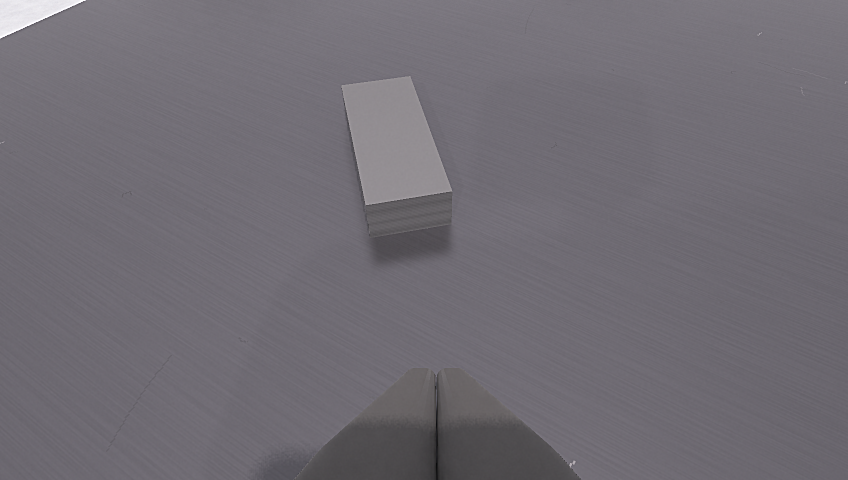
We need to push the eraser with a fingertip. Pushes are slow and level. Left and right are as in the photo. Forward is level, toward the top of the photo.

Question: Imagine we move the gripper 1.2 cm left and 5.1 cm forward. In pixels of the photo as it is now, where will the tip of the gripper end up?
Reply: (388, 213)

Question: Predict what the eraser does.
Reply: It slides along with almost no turn.

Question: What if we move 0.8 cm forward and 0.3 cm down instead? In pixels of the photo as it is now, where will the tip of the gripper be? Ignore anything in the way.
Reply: (435, 361)

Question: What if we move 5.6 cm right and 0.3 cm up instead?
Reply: (716, 379)
